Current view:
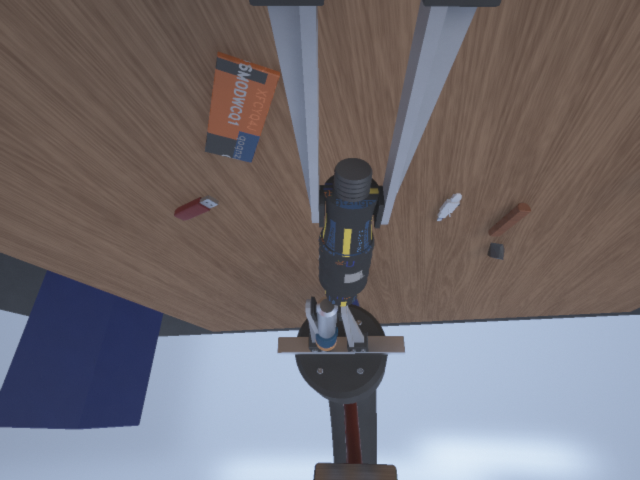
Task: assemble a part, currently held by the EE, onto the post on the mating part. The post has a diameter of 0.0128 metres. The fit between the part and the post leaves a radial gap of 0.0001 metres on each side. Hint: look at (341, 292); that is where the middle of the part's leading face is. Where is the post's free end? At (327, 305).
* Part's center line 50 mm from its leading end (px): (346, 236)
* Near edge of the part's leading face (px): (340, 306)
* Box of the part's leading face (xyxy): [325, 278, 357, 306]
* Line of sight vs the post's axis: 19°
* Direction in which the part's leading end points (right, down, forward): [0.00, 0.65, 0.76]
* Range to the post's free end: 20.4 cm
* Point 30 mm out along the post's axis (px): (327, 285)
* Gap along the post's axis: 4.9 mm
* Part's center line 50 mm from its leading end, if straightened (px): (346, 251)
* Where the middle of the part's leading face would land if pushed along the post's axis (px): (341, 295)

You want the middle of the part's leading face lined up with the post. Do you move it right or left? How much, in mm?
Left, 7.7 mm

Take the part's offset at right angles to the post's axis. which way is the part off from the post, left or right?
right

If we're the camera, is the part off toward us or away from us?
away from us

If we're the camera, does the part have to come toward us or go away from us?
toward us

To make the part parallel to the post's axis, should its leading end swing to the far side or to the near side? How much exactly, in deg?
Far side, 10°

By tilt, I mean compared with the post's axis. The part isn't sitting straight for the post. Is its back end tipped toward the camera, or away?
Away
